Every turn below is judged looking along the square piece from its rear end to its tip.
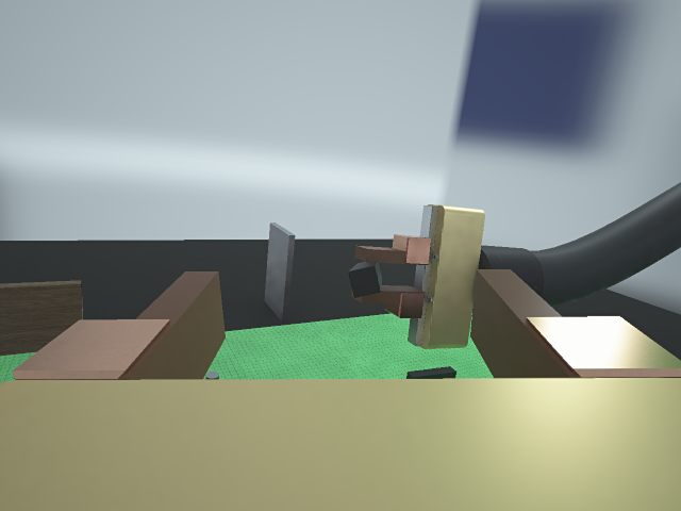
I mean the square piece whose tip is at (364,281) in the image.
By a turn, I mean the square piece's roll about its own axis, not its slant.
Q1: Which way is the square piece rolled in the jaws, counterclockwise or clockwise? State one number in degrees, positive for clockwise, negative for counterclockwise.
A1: +20
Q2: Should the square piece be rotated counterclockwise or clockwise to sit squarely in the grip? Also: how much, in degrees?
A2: 20 degrees counterclockwise
